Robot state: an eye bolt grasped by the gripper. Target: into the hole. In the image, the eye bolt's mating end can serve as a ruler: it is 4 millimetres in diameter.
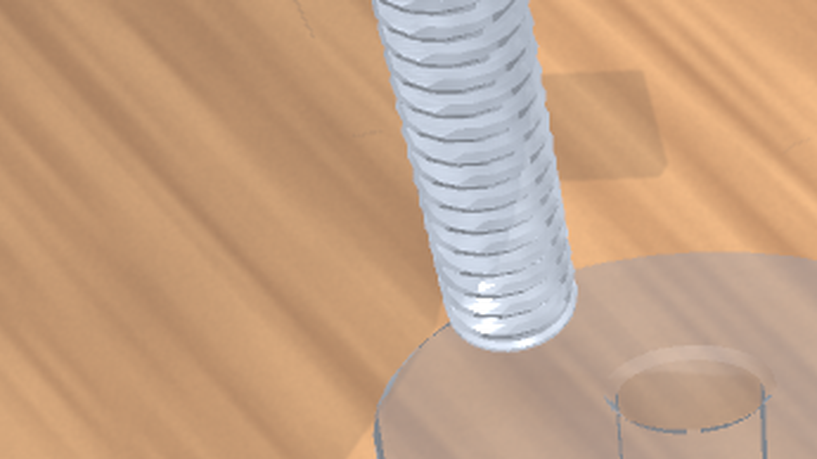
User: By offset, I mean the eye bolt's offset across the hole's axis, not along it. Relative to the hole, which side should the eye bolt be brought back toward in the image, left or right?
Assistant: Right
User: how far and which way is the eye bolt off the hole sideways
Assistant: 5 mm left
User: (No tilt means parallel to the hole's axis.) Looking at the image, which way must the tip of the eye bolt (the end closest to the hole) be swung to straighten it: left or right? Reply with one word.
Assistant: left
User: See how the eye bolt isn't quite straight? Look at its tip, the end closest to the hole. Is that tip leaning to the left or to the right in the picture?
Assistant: Right
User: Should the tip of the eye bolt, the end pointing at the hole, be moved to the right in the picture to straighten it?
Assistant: No
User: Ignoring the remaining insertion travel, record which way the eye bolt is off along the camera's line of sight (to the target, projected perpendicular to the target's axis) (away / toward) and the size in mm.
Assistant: Away, 1 mm
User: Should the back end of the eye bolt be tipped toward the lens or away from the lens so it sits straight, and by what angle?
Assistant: Away from the lens, 20°
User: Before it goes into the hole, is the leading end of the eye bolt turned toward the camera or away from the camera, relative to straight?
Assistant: away
